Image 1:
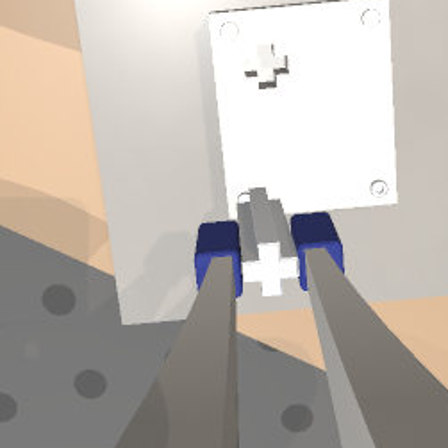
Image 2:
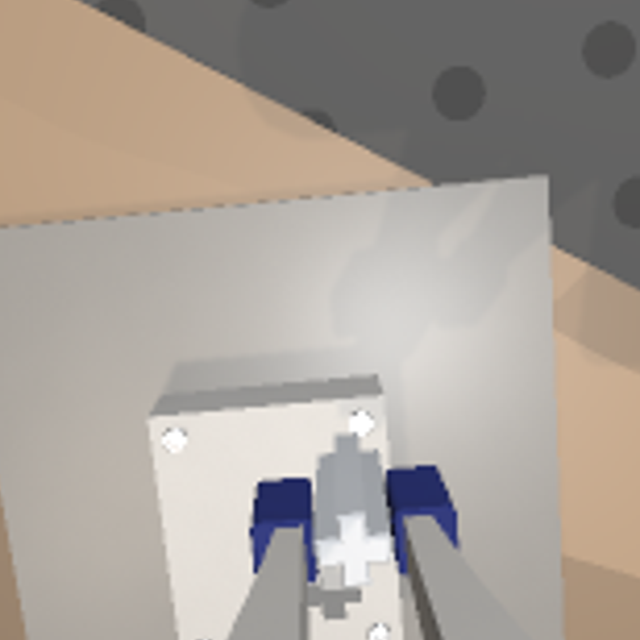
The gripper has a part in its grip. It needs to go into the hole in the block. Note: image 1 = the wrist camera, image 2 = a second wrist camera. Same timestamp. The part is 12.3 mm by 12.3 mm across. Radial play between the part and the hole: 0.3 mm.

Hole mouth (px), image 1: (266, 66)
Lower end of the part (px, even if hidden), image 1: (258, 208)
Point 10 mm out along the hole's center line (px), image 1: (267, 70)
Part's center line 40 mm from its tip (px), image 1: (268, 258)
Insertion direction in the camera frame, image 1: [-0.01, -0.26, 0.97]
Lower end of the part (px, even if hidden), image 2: (349, 462)
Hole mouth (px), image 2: (332, 593)
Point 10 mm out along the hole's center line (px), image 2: (333, 612)
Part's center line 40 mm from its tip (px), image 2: (352, 534)
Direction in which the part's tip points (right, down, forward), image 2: [0.01, -0.26, 0.97]
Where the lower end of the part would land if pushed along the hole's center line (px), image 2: (345, 436)
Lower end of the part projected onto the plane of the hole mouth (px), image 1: (256, 189)

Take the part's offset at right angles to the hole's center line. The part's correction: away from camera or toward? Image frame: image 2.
Away from the camera.

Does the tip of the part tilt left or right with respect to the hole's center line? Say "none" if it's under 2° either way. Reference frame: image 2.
none

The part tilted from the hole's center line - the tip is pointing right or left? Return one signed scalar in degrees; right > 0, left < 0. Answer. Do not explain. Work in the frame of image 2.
1
